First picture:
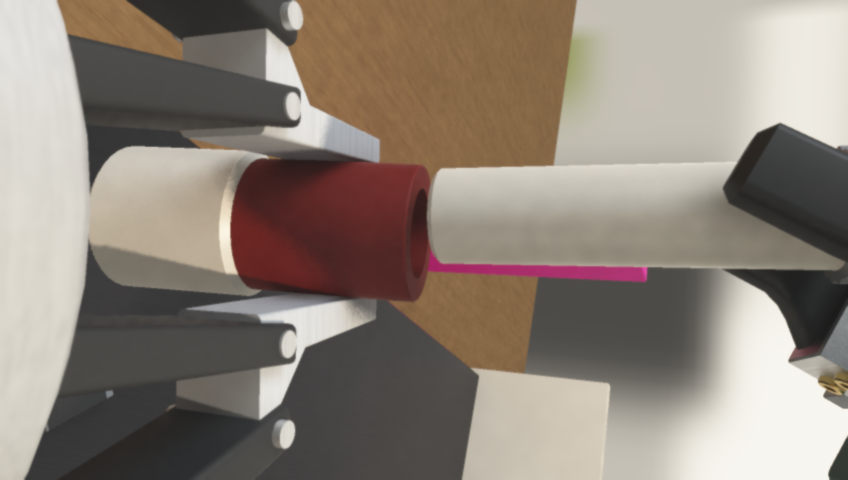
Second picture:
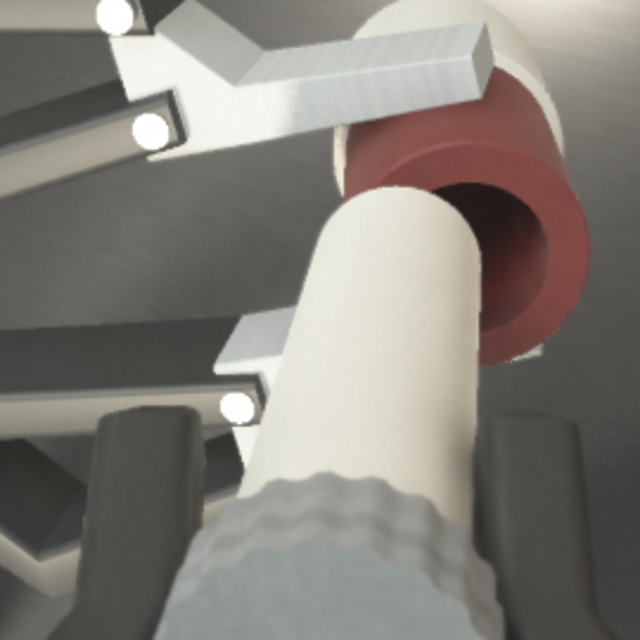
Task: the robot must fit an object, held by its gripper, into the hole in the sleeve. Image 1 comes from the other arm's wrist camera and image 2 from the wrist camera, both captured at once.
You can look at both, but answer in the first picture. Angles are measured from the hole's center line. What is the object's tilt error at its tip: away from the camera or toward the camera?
The tip is off by 5° away from the camera.
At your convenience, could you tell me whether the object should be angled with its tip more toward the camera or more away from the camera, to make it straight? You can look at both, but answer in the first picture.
Toward
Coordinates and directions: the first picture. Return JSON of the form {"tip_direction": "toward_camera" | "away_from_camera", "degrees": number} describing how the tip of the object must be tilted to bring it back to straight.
{"tip_direction": "toward_camera", "degrees": 5}
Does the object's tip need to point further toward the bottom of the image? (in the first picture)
No
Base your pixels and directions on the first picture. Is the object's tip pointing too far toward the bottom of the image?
Yes
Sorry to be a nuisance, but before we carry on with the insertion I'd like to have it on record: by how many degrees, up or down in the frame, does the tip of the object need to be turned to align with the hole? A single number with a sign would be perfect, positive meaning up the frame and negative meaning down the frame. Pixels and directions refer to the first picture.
+3°
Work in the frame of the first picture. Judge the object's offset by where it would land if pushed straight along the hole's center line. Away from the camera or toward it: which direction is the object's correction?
Away from the camera.
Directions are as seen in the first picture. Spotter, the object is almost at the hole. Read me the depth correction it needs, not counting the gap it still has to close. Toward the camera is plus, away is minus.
-8 mm
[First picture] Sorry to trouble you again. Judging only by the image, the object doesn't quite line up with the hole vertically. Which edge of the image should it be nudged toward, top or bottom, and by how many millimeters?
Bottom, 4 mm
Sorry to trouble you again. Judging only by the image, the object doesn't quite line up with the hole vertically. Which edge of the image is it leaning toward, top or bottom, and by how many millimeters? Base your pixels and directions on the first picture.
Top, 4 mm
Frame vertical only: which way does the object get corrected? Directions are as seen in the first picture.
Toward the bottom
